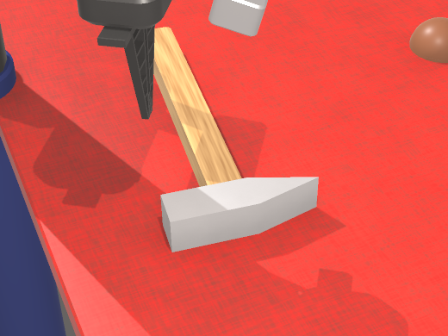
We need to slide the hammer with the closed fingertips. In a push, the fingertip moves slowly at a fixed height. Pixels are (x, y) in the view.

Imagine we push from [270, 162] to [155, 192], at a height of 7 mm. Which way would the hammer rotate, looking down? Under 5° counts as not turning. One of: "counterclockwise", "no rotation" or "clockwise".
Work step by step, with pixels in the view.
In the view, it goes mostly left.
The center of mass is at [222, 196]. Projected to the push's height, it's at [223, 204].
The push's line passes above the center of mass.
Pushing left, above the center of mass, turns it counterclockwise.
Answer: counterclockwise
